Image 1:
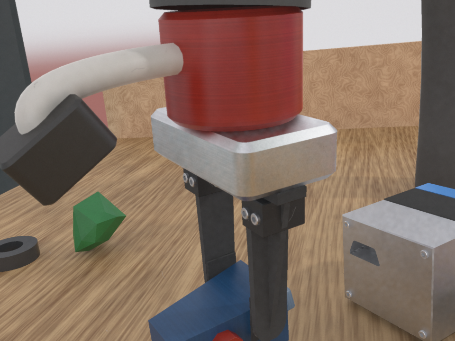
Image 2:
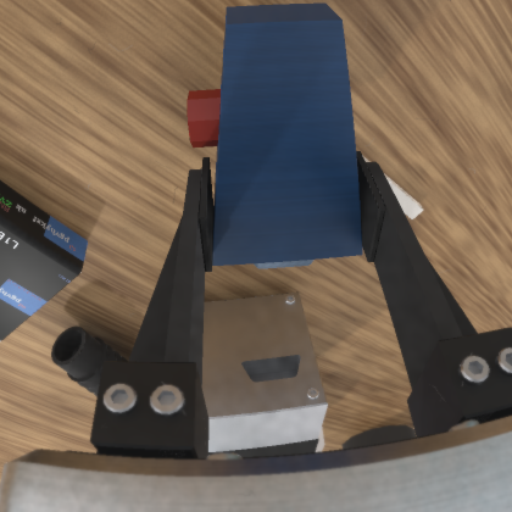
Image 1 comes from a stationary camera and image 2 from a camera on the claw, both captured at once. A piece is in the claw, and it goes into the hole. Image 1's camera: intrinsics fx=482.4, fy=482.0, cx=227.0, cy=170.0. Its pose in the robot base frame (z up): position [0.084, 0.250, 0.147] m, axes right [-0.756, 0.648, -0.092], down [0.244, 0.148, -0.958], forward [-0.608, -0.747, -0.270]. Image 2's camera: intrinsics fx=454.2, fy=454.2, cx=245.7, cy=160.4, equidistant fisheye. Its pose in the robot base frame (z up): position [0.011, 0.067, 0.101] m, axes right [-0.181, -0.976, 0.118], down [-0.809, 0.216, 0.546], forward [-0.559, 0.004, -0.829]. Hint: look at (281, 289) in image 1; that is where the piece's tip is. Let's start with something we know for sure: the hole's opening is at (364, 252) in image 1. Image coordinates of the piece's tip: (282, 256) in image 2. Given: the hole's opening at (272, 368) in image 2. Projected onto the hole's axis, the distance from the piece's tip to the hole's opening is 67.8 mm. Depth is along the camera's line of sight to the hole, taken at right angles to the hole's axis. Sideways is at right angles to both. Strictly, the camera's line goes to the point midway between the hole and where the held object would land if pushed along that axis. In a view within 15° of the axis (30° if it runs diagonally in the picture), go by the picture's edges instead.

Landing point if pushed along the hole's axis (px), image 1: (361, 256)
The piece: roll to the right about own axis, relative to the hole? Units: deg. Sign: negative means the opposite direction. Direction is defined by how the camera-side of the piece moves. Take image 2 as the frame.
-5
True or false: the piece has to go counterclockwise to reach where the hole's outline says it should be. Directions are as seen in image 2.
True.
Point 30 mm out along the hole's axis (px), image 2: (274, 330)
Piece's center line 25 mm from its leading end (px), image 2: (282, 196)
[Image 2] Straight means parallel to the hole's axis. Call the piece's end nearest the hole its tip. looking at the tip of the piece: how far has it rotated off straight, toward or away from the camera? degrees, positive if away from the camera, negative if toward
-2°
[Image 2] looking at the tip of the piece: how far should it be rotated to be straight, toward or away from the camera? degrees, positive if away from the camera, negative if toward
+2°
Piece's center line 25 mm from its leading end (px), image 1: (247, 306)
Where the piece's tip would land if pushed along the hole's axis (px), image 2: (277, 360)
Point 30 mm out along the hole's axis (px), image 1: (330, 266)
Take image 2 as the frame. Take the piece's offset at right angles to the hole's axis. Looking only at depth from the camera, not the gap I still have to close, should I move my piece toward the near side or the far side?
Toward the near side.
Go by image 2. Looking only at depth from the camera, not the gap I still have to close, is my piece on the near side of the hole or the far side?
It's on the far side.
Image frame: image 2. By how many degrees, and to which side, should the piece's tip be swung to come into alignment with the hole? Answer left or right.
2 degrees, left
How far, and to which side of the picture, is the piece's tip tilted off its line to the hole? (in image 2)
2° to the right
